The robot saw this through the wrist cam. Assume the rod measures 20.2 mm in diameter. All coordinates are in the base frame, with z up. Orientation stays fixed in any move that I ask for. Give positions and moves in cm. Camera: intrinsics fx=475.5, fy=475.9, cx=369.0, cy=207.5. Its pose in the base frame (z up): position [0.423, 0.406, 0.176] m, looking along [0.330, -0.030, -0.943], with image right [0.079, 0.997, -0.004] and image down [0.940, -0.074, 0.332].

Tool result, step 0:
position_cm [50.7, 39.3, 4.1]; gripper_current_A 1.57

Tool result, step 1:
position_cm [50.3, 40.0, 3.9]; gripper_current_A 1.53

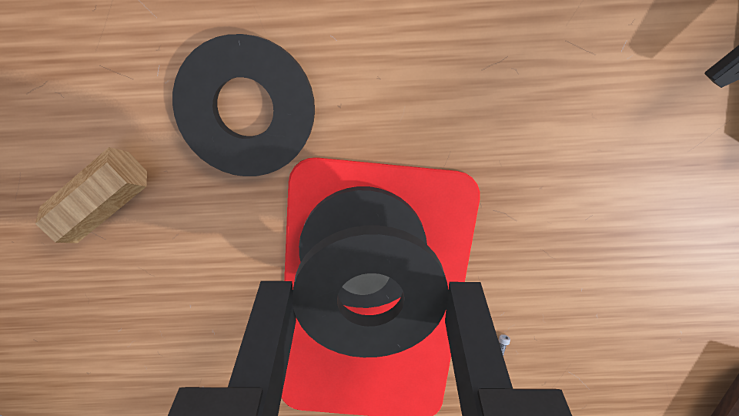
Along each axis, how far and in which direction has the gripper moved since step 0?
[-0.4, 0.7, -0.2]
